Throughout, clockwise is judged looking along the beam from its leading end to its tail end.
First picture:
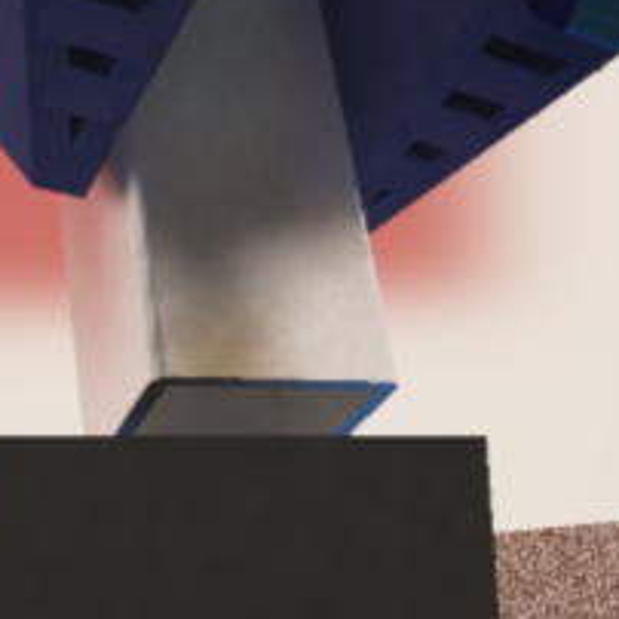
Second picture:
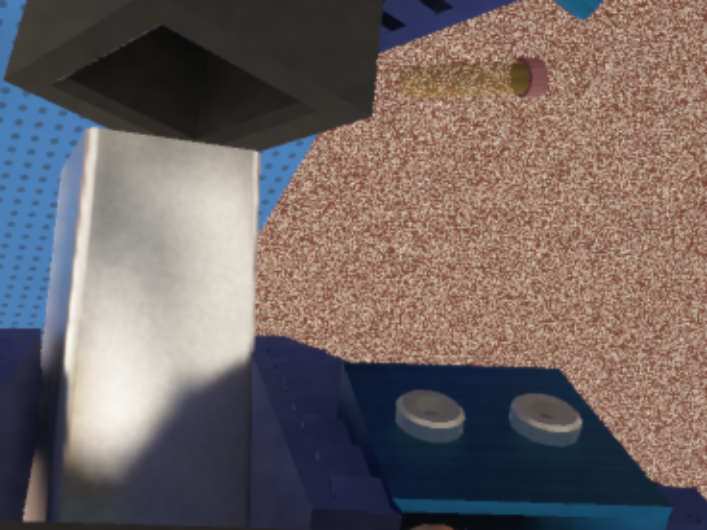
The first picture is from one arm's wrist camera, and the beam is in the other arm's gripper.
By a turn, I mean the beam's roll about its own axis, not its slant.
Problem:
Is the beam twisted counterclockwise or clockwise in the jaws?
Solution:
counterclockwise
